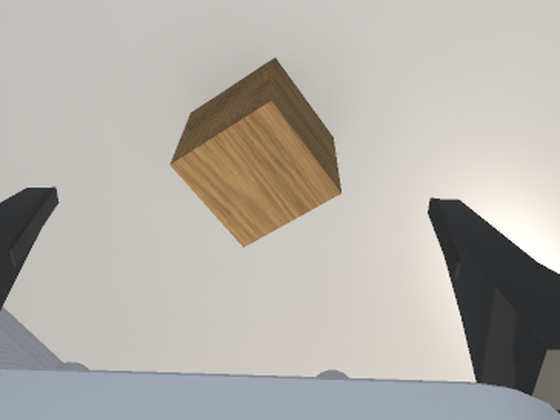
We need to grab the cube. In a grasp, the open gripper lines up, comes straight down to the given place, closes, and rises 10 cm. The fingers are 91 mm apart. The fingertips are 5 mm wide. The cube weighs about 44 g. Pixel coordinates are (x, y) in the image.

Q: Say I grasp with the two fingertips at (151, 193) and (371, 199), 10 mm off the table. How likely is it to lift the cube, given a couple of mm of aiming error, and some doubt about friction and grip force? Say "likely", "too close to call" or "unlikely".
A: unlikely
